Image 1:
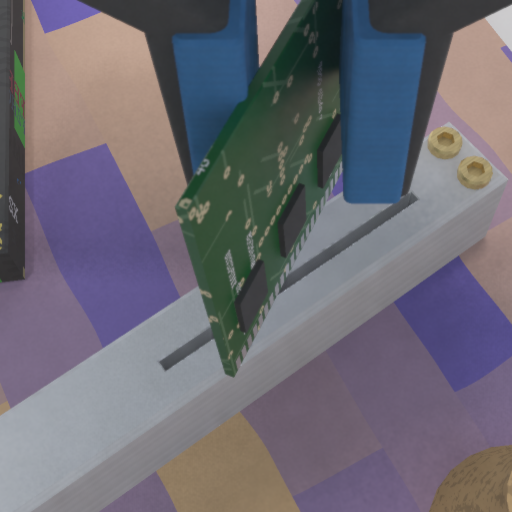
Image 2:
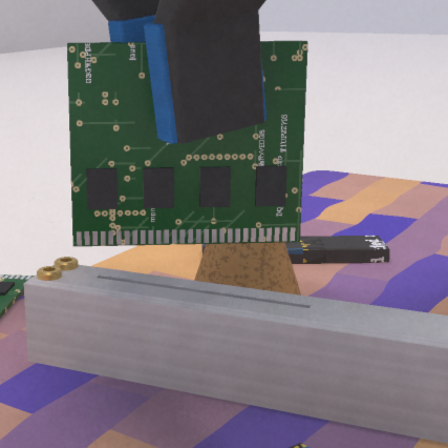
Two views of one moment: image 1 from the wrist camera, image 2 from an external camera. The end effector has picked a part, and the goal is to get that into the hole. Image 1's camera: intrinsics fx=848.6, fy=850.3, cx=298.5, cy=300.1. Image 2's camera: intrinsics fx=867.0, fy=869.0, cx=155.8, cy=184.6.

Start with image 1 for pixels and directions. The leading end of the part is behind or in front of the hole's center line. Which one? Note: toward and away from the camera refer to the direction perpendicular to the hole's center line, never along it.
Behind
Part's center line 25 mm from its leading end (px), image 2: (187, 147)
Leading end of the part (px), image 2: (186, 243)
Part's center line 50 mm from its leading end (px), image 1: (296, 21)
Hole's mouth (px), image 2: (198, 290)
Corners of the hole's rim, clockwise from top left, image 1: (160, 360), (410, 191), (417, 199), (167, 369)
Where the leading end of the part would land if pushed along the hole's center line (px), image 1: (304, 265)
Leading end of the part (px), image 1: (305, 232)
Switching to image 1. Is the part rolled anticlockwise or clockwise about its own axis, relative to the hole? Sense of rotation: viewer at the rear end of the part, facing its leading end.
Anticlockwise
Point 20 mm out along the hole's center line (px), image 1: (294, 220)
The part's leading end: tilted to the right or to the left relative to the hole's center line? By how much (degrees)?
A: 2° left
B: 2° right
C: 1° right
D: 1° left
B
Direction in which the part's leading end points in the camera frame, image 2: [0.00, 0.97, 0.25]
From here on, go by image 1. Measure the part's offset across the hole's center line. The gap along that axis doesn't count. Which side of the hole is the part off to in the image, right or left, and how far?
Right, 1.9 mm
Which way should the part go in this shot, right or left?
It should go left.
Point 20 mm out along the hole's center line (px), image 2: (197, 214)
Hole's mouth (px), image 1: (294, 276)
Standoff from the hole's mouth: 12.3 mm
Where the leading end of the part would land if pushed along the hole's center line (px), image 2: (187, 289)
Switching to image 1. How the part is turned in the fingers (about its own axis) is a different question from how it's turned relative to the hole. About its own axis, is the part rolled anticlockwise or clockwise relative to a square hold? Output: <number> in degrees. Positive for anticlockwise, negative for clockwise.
-25
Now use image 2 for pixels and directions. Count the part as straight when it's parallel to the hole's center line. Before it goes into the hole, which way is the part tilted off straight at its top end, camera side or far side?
Camera side
